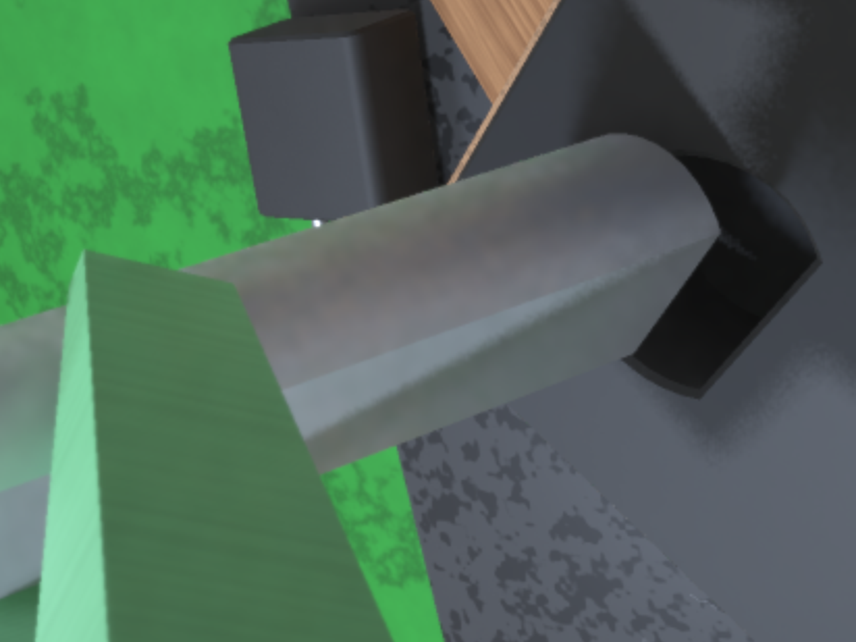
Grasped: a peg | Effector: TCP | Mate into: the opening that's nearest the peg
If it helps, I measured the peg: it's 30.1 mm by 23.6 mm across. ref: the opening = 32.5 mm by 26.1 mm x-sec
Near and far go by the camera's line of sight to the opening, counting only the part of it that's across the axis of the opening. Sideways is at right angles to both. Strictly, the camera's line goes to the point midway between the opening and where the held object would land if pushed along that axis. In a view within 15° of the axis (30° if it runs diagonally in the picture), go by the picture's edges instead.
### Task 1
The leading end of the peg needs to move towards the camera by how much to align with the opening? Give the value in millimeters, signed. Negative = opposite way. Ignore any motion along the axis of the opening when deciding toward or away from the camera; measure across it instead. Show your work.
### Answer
Tip at (638, 245), opening at (691, 278)
Gap along the axis ≈ 3.7 mm
Pushed straight in, it lands at (654, 236)
Its miss has a component of 7.0 px away from the camera
Scale that way ≈ 6.66 px/mm
Offset = 7.0 / 6.66 = 1.1 mm
=> 1.1
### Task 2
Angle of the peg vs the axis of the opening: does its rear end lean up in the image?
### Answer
yes
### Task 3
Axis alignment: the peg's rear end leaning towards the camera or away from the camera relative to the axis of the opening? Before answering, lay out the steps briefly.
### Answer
If it were straight, the peg would be seen about 37° from end-on
It's seen about 49° from end-on
Its rear end leans 49 - 37 = 12° away from the camera, so its tip points towards the camera
=> away
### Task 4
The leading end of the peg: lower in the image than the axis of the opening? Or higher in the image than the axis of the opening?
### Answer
higher
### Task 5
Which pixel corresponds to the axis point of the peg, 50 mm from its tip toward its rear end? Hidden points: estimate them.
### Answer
(316, 359)
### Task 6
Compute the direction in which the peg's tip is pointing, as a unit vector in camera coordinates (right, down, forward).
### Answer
[0.89, -0.30, 0.34]
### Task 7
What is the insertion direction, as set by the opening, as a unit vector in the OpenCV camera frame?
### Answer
[0.75, -0.37, 0.54]
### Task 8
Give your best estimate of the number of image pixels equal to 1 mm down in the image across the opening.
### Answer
7.8
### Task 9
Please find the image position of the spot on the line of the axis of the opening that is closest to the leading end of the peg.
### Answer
(676, 288)
